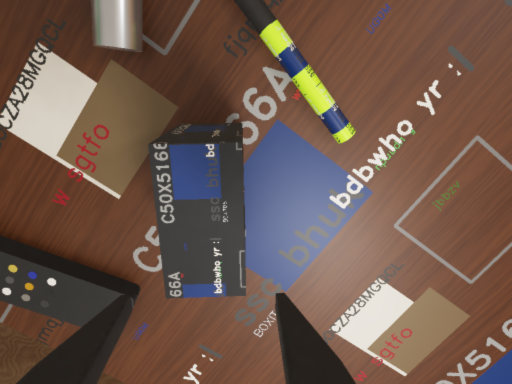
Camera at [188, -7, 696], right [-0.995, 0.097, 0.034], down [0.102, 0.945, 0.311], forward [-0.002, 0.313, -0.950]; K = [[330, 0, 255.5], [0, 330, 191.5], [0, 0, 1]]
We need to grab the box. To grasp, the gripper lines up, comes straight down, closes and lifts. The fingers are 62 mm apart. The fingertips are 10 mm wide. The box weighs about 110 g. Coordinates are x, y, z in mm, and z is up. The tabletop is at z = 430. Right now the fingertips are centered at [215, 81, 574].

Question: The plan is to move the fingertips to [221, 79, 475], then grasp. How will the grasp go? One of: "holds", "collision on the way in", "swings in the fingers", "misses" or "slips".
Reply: holds
